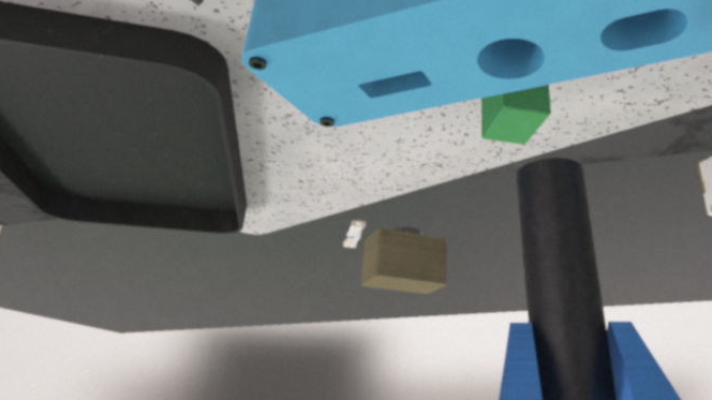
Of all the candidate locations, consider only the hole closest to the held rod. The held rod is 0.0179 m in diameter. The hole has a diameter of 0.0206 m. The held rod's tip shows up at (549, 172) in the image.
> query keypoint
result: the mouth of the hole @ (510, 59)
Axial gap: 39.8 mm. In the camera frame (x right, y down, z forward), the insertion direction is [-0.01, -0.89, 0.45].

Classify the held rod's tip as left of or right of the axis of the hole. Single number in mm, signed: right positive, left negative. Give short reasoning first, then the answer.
Tip at (549, 172), hole at (510, 59)
Gap along the axis ≈ 39.8 mm
Pushed straight in, it lands at (540, 51)
Its miss has a component of 30.2 px right
Scale that way ≈ 3.35 px/mm
Offset = 30.2 / 3.35 = 9.0 mm
So: 9.0
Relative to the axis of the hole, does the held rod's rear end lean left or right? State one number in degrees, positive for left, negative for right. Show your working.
Tip at (549, 172)
50 mm back along its center line: (572, 372)
If it were straight, that would be at (564, 372)
The difference has a component of 8.3 px right
At about 4.46 px/mm, that's 8.3 / 4.46 = 1.9 mm
Its rear end leans asin(1.9 / 50) = 2° that way, so its tip points left
So: -2
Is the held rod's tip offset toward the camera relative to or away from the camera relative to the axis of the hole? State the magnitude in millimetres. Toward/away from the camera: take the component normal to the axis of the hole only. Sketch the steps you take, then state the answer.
Tip at (549, 172), hole at (510, 59)
Gap along the axis ≈ 39.8 mm
Pushed straight in, it lands at (540, 51)
Its miss has a component of 6.2 px toward the camera
Scale that way ≈ 2.01 px/mm
Offset = 6.2 / 2.01 = 3.1 mm
So: 3.1 mm toward
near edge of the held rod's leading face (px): (549, 158)
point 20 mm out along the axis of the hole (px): (513, 116)
